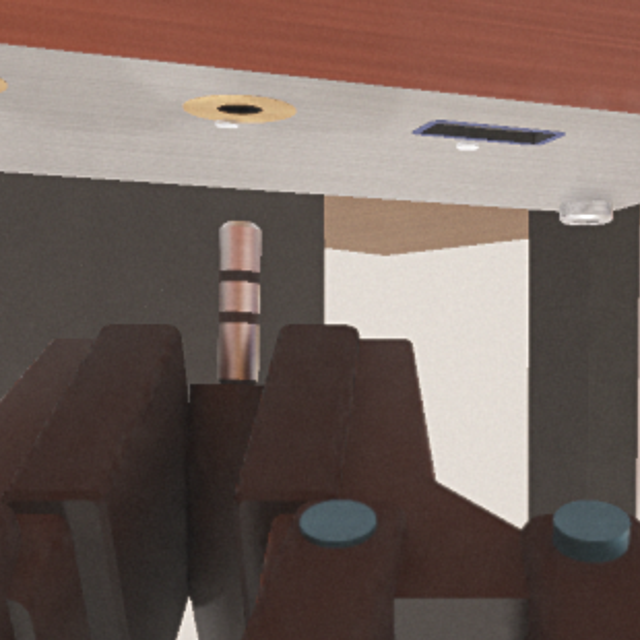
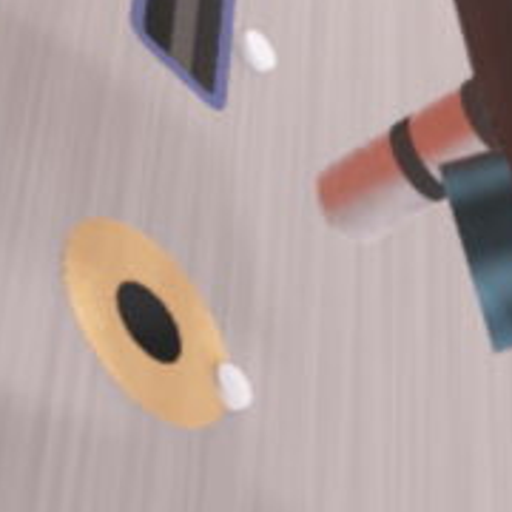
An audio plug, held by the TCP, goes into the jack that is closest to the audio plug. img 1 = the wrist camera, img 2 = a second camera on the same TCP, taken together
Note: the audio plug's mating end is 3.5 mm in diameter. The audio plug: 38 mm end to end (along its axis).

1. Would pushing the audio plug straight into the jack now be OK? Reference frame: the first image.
Yes. It's lined up and straight, so guide it straight in.
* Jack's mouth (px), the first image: [240, 109]
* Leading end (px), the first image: [240, 223]
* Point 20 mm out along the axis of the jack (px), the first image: [243, 344]
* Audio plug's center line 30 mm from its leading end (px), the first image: [234, 569]
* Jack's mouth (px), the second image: [148, 322]
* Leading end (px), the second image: [335, 211]
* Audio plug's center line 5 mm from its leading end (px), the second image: [434, 152]
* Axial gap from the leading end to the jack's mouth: 9.7 mm
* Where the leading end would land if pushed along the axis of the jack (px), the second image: [149, 323]
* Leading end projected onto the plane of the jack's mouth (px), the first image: [239, 109]
